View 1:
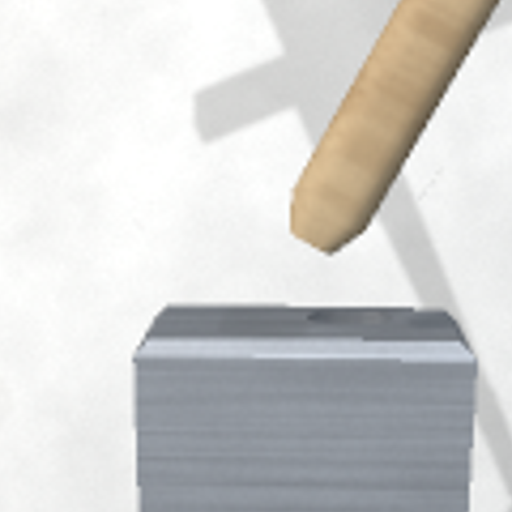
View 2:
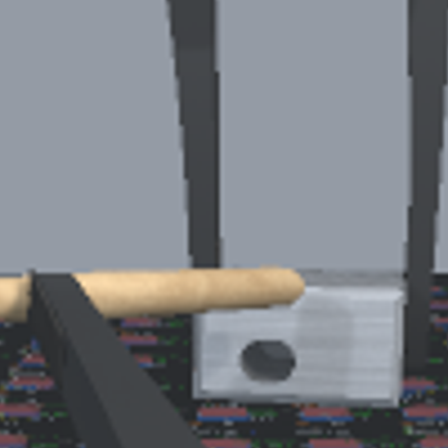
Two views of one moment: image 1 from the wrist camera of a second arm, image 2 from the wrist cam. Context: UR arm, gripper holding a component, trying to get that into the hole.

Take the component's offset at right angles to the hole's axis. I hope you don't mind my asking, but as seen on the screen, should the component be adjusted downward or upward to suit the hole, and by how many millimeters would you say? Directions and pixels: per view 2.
Downward, 14.5 mm
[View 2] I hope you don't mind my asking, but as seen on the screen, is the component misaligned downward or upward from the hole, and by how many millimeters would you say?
Upward, 14.5 mm
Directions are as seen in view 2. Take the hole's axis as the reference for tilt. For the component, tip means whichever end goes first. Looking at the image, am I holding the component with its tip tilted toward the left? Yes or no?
No
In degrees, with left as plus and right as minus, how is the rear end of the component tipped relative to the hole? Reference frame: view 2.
+28°
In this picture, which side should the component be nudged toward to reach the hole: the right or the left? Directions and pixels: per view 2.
It should be nudged toward the left.
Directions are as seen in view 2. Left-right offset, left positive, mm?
-5.0 mm
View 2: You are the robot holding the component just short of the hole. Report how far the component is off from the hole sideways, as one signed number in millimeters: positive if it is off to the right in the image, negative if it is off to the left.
+5.0 mm
